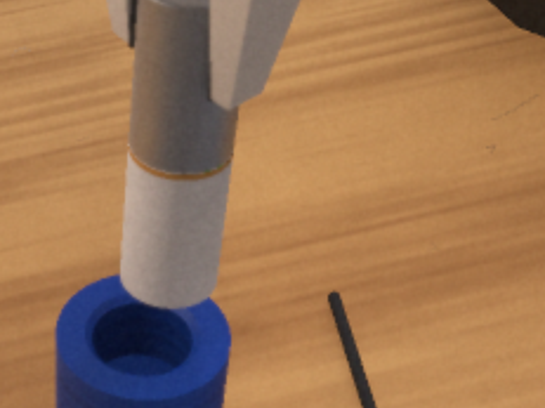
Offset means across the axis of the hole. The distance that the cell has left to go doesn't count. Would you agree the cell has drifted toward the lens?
No

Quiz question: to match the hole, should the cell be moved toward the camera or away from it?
Toward it

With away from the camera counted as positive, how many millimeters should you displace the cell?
-3.1 mm

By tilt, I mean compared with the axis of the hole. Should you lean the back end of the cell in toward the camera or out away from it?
toward

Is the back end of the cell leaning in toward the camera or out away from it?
away

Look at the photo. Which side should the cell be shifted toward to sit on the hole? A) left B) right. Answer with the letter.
A

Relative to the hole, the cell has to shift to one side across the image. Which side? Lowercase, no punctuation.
left
